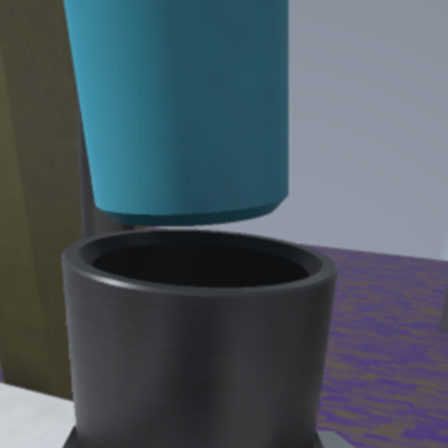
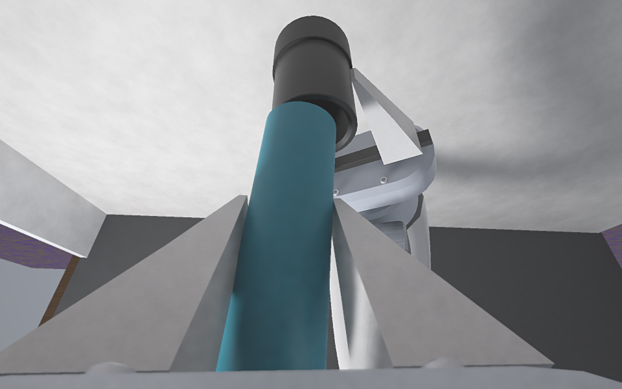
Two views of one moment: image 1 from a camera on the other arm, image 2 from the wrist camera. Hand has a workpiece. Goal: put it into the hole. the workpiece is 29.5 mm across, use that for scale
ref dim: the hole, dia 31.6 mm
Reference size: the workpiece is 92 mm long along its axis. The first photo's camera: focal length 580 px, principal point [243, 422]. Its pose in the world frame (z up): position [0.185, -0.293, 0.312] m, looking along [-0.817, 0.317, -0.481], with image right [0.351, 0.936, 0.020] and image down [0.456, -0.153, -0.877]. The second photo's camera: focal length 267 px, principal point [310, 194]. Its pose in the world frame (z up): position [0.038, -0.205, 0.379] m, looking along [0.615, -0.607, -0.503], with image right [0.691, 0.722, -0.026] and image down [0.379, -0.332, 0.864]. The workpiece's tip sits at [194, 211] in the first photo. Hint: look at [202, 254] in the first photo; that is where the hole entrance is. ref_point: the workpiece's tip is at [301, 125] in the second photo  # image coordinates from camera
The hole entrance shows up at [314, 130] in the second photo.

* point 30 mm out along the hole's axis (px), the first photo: [210, 4]
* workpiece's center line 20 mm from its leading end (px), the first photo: [182, 60]
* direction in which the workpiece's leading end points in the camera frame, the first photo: [0.04, 0.87, 0.49]
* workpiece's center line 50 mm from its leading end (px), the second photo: [287, 237]
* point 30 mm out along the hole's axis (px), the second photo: [315, 184]
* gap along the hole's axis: 4.6 mm
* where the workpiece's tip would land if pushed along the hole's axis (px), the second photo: [301, 117]
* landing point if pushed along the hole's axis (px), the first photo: [193, 241]

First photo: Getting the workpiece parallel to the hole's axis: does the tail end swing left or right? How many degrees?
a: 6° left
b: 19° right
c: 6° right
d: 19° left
c

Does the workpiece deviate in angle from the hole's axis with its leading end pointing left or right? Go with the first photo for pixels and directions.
right

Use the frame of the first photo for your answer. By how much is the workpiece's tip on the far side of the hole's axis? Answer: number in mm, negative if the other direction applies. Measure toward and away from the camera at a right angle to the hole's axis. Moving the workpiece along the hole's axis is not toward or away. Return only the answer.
+9.1

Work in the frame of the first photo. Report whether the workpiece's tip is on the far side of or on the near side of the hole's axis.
far side

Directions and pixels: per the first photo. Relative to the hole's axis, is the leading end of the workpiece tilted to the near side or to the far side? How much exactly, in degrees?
0°

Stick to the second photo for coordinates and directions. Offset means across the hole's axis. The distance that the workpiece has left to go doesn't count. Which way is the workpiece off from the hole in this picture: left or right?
left

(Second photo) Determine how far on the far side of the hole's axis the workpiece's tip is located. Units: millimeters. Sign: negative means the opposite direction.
-7.5
